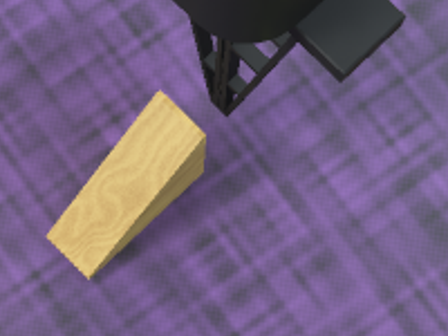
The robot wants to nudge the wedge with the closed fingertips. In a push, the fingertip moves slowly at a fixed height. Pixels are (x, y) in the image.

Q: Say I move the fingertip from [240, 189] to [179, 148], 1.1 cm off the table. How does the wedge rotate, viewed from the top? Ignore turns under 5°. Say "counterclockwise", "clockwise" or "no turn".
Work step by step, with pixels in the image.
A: In the image, it goes mostly left.
The center of mass is at [140, 178].
The push's line passes above the center of mass.
Pushing left, above the center of mass, turns it counterclockwise.
Answer: counterclockwise
